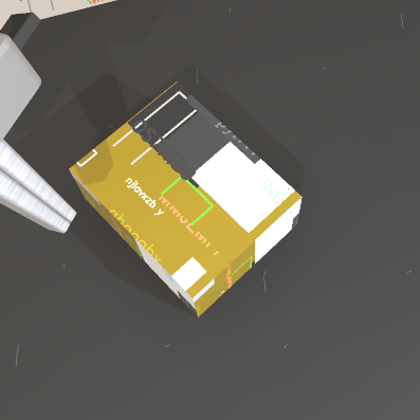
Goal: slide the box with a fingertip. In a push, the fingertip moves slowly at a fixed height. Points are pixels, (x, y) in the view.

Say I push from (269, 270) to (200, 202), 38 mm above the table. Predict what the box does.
It slides along with almost no turn.
